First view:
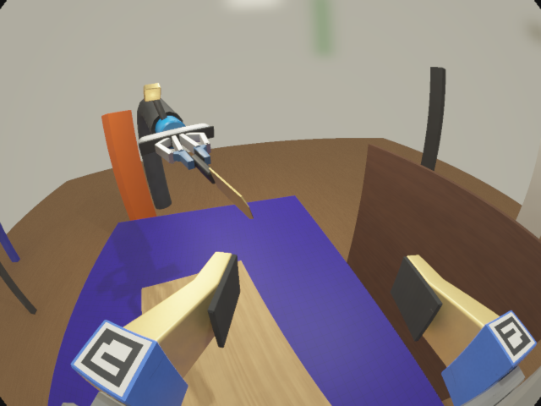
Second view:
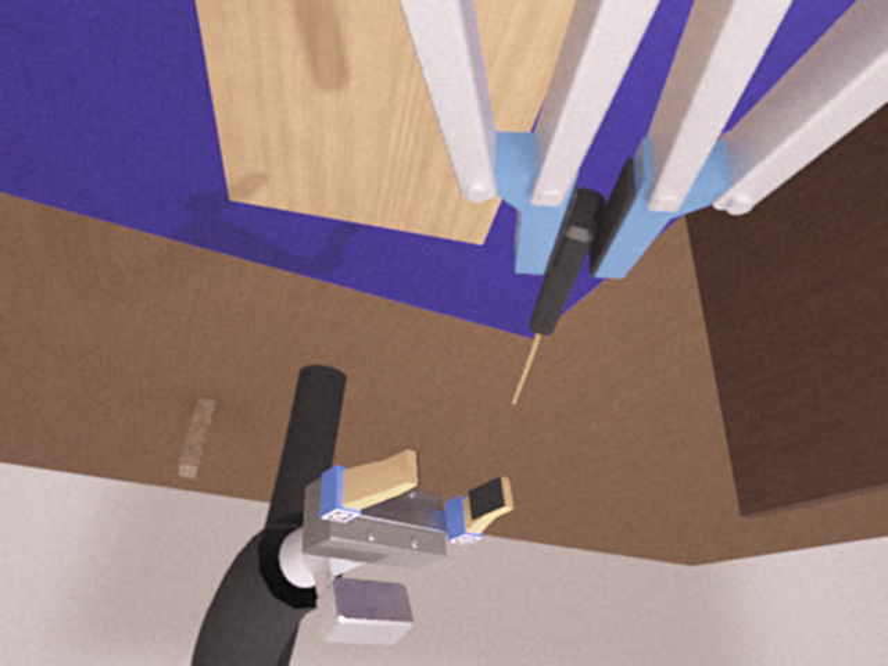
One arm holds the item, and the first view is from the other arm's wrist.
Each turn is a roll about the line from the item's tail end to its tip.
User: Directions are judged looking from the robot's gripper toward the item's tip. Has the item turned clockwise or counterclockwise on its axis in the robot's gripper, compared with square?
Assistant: clockwise
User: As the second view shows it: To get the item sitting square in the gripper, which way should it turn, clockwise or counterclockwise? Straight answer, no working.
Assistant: counterclockwise
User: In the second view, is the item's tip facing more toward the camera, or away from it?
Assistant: away
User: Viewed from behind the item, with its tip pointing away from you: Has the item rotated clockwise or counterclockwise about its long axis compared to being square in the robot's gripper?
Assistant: clockwise
